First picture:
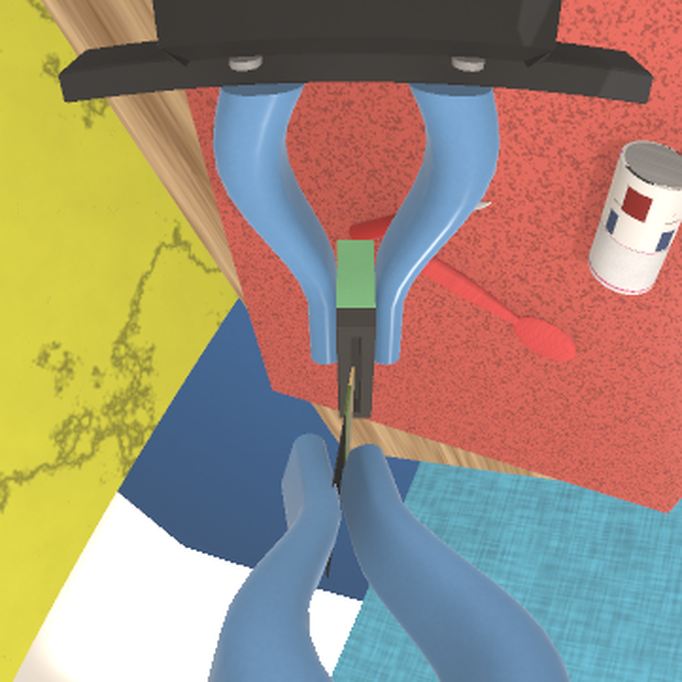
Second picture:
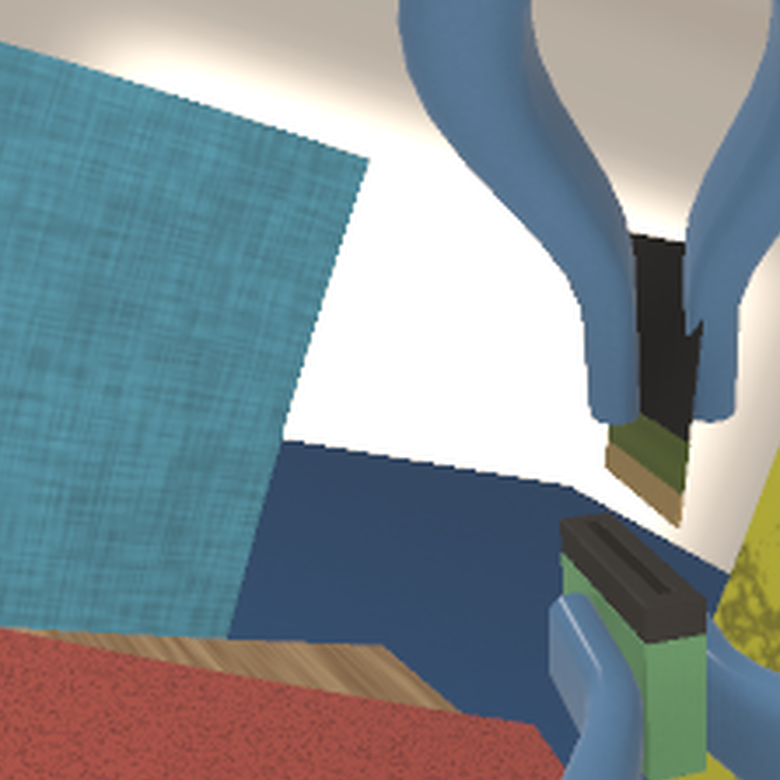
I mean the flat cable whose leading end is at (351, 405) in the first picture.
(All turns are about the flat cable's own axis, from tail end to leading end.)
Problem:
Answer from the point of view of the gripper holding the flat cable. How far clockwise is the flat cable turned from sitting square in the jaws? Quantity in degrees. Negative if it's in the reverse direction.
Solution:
-19

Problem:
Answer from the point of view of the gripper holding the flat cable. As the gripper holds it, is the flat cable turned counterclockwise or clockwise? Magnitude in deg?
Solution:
Counterclockwise, 19°

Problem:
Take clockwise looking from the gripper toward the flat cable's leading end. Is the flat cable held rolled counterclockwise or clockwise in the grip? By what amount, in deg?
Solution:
Counterclockwise, 19°
